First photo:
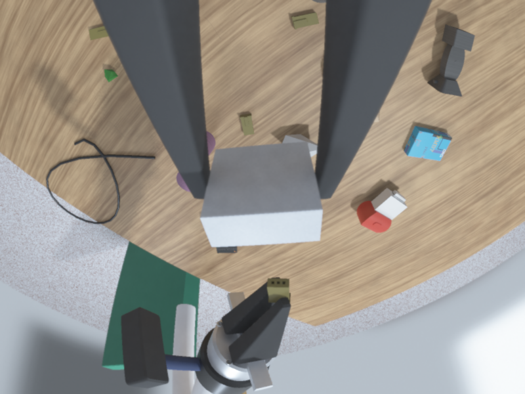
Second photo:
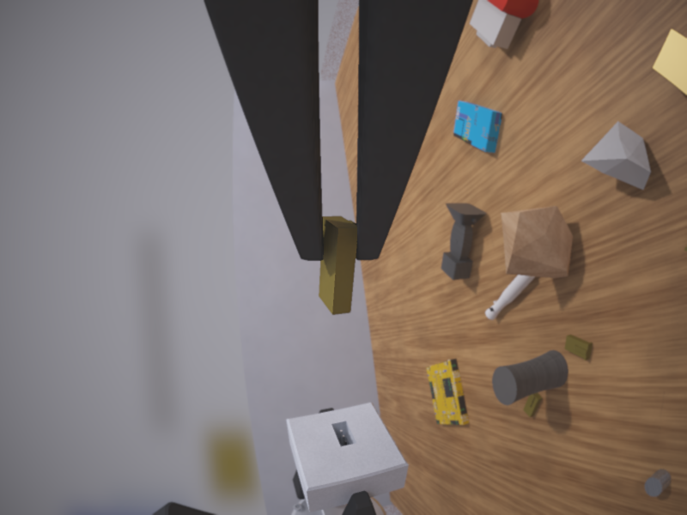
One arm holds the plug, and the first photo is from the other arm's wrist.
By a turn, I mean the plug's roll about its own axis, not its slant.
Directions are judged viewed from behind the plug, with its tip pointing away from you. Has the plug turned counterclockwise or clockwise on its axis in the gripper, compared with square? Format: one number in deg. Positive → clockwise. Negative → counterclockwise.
-21

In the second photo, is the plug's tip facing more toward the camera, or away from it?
away

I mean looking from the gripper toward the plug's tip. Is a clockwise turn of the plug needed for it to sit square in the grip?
yes

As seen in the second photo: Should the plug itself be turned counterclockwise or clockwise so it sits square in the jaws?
clockwise

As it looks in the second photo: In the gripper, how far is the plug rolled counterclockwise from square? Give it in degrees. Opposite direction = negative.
21

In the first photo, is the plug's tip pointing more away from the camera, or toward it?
toward
